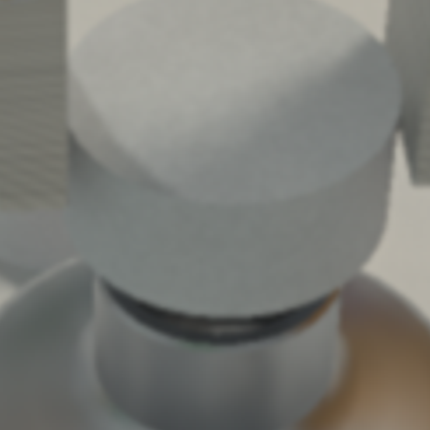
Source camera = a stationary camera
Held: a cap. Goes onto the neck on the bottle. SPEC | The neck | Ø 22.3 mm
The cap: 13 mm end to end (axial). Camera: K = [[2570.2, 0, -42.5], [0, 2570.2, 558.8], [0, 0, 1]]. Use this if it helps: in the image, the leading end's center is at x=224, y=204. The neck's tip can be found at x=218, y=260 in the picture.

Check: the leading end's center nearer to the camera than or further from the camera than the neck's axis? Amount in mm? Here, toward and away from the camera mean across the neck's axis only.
Nearer, 1 mm
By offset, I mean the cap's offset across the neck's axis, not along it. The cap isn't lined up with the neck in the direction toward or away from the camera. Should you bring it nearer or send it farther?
Farther
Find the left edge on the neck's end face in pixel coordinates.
x=99, y=255
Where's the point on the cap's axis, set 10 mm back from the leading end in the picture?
x=228, y=114
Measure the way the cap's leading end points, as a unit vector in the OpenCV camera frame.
[0.04, 0.64, 0.77]
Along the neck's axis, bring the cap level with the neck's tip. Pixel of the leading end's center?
x=220, y=272
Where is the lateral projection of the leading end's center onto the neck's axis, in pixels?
x=222, y=192
